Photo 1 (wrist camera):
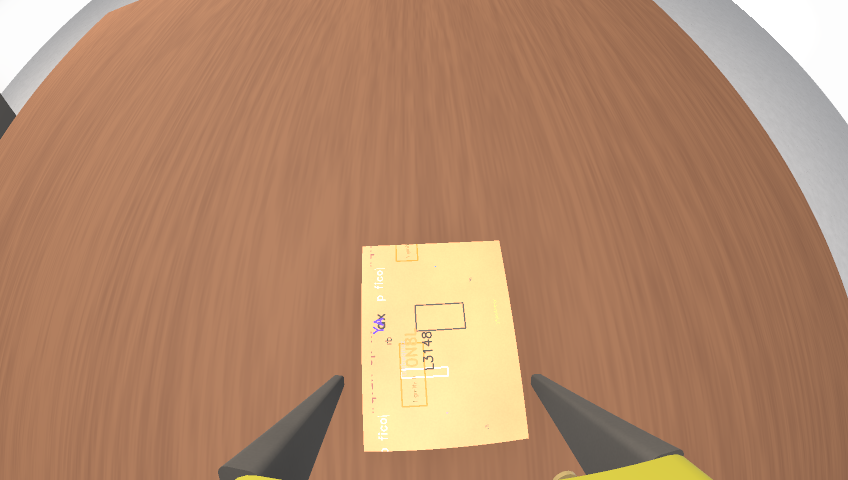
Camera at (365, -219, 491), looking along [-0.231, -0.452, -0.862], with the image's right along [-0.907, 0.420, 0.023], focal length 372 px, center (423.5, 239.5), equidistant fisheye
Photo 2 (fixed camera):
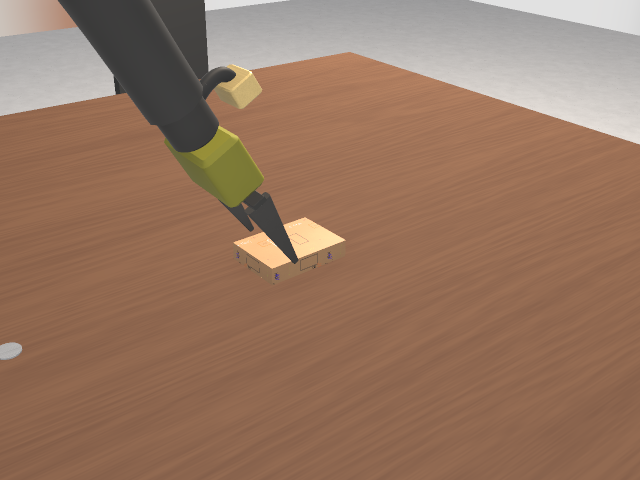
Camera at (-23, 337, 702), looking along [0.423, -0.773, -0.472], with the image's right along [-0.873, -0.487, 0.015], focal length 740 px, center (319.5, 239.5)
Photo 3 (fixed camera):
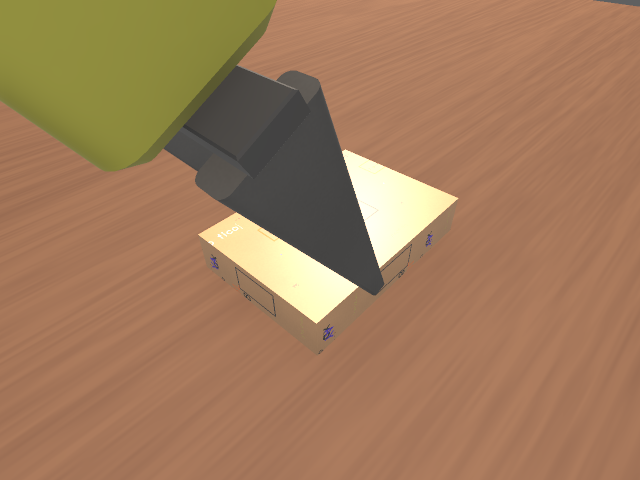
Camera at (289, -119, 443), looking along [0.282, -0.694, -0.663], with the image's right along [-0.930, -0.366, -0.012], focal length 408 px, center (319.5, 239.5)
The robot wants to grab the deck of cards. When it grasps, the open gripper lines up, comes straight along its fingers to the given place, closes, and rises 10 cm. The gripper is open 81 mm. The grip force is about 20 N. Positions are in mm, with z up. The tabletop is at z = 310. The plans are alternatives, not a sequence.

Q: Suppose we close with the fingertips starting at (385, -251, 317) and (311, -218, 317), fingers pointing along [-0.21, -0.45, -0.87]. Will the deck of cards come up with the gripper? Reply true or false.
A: true

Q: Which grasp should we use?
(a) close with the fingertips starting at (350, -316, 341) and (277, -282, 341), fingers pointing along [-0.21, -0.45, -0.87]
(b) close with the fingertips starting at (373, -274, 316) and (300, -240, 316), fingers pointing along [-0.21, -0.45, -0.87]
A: (b)

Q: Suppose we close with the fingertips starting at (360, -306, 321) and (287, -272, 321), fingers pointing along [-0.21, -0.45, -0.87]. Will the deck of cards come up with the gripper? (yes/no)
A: yes
